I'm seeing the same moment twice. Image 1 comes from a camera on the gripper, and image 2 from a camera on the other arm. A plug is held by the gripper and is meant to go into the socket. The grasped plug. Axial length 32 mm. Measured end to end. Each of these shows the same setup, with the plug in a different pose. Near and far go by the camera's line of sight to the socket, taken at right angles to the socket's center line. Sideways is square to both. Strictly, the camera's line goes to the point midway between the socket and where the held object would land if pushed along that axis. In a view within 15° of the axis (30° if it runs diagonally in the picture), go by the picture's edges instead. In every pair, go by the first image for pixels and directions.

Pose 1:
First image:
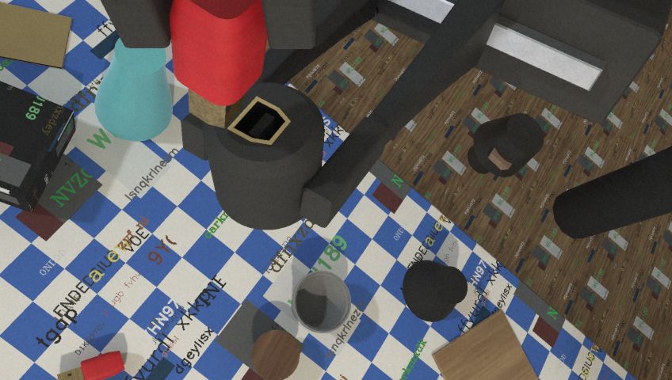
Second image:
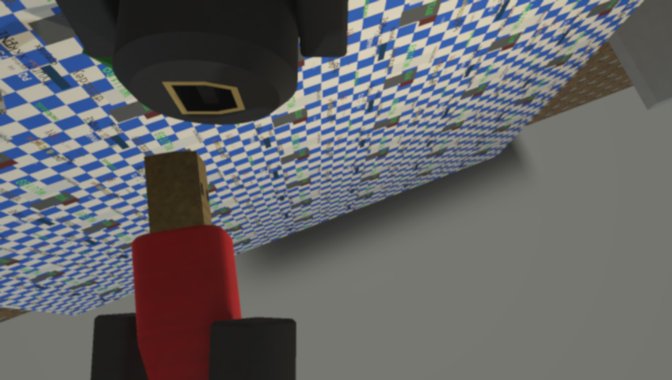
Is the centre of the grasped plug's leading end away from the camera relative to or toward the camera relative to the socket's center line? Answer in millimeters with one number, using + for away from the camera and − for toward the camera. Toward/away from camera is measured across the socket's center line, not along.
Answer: -1.2
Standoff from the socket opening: 7.1 mm

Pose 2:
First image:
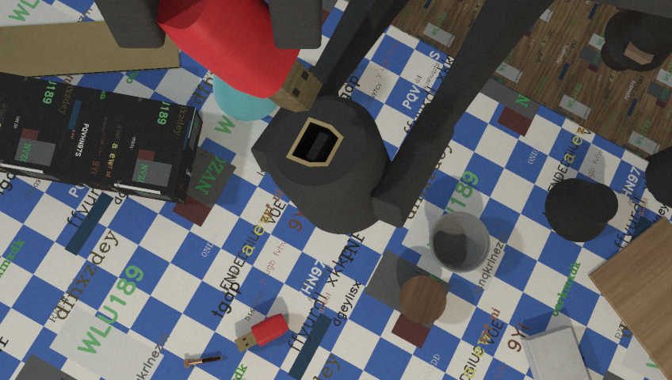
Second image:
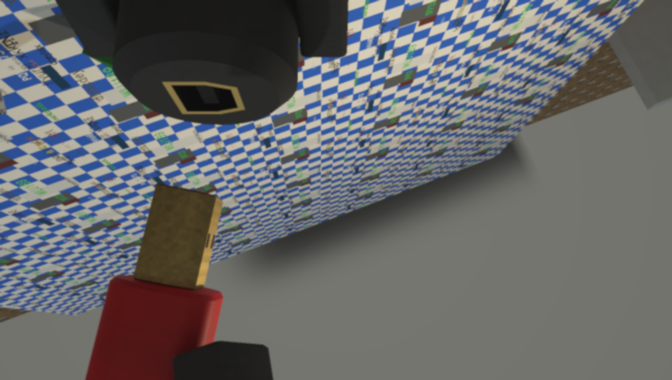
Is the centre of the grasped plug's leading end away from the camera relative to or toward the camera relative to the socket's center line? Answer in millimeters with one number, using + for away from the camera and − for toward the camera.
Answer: 2.1
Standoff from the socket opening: 15.0 mm

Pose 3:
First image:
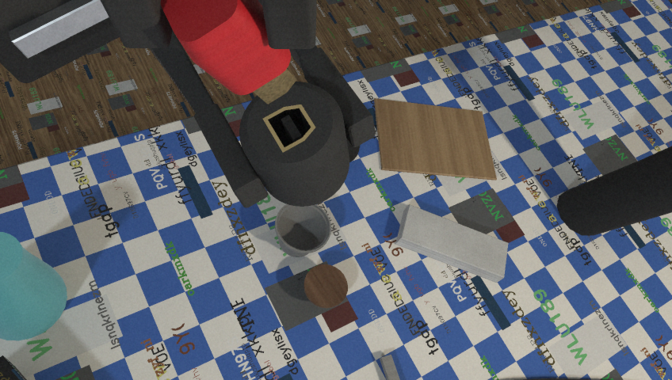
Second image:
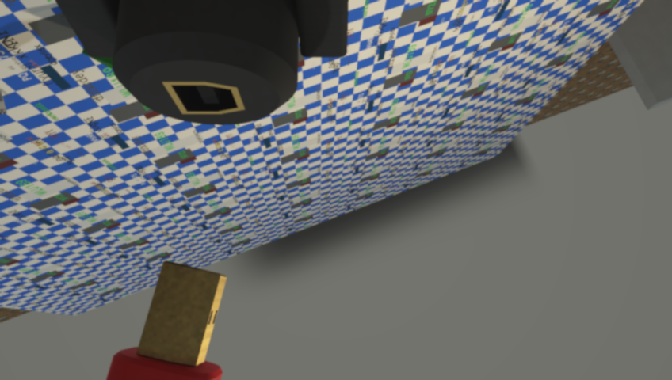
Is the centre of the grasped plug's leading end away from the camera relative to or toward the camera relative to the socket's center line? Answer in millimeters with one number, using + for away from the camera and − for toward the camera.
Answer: -1.8
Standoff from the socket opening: 24.1 mm

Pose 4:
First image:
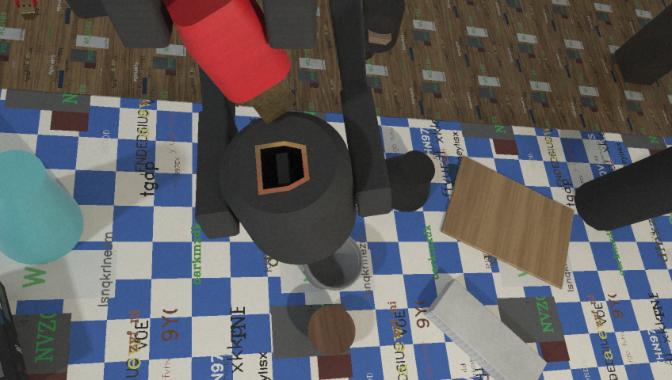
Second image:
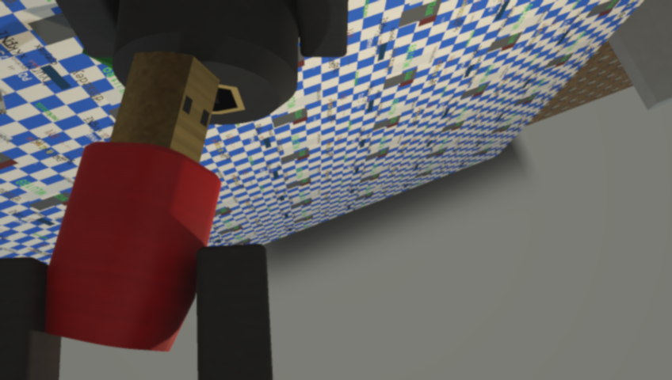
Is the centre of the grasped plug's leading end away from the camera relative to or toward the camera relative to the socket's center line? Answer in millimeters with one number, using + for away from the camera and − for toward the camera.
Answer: 13.0
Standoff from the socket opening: 2.3 mm

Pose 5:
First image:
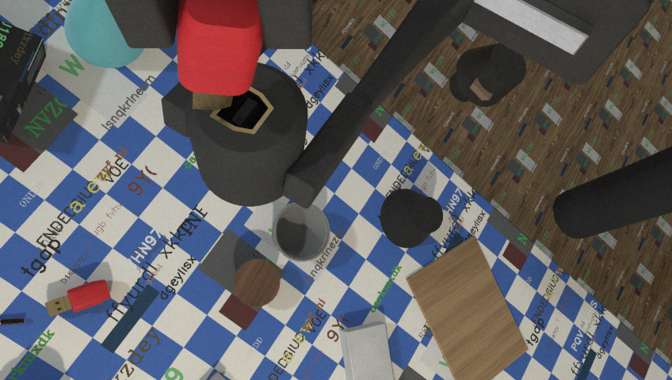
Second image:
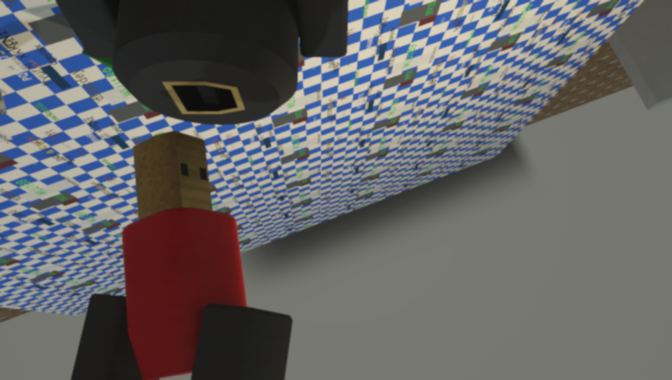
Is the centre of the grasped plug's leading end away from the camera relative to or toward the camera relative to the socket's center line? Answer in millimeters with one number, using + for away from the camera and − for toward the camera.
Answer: 1.4
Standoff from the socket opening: 5.7 mm

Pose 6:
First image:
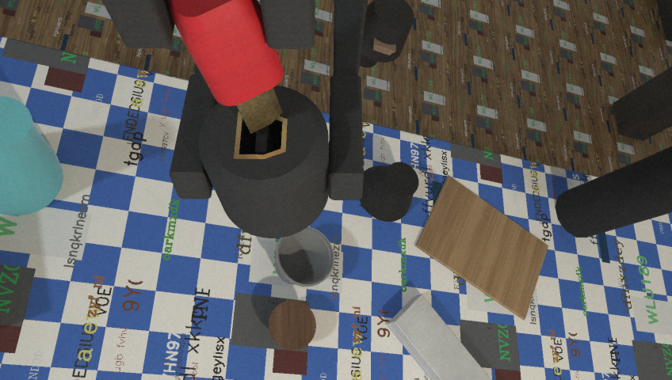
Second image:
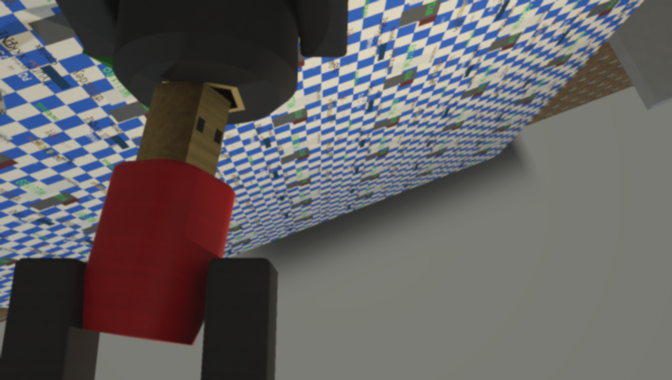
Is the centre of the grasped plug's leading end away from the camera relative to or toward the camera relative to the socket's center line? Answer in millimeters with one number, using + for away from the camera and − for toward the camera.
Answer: 4.4
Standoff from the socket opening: 1.5 mm
